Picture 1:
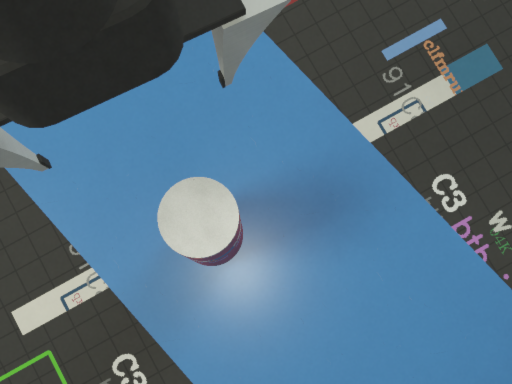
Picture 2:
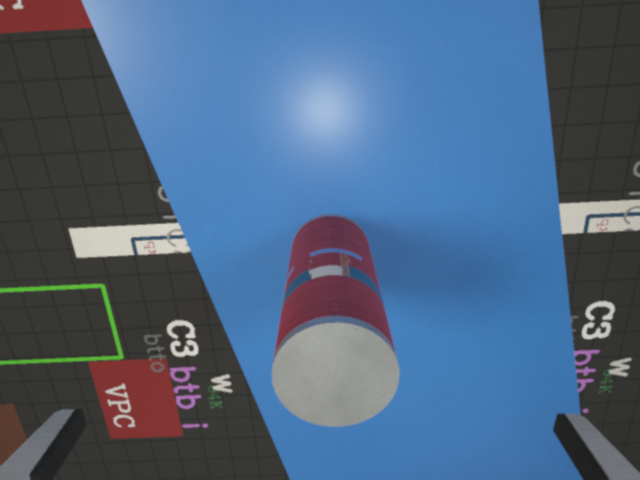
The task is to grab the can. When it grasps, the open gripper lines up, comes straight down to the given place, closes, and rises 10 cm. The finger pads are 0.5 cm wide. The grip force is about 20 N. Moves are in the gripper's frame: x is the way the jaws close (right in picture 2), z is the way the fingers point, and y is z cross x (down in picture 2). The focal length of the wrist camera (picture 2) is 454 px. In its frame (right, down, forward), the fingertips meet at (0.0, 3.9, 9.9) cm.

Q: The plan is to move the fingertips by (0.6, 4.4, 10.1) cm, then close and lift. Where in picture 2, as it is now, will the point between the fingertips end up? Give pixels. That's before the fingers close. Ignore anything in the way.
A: (332, 331)

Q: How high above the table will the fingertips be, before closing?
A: 10.9 cm

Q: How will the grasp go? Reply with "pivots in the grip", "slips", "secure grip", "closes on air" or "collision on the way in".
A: secure grip

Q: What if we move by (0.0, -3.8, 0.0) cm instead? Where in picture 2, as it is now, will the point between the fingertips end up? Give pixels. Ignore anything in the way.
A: (320, 262)

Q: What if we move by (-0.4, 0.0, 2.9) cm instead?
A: (305, 341)

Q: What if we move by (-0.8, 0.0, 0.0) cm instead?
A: (281, 418)
